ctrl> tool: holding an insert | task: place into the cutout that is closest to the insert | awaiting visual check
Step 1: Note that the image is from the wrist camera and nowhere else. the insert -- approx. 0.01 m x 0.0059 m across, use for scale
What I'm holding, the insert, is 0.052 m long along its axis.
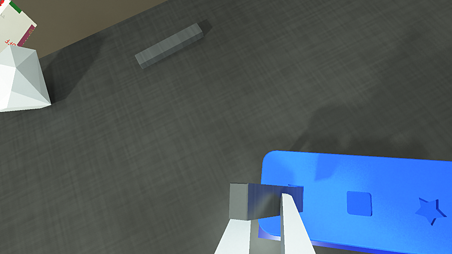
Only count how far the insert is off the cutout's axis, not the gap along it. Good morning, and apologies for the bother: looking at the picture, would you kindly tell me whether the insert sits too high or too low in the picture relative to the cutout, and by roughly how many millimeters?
Too low, by 2.9 mm
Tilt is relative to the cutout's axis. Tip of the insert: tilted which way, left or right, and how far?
19° to the right
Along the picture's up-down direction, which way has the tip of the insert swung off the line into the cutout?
Upward
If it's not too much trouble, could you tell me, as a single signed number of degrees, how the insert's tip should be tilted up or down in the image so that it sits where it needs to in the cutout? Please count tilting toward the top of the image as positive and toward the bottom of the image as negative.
-7°
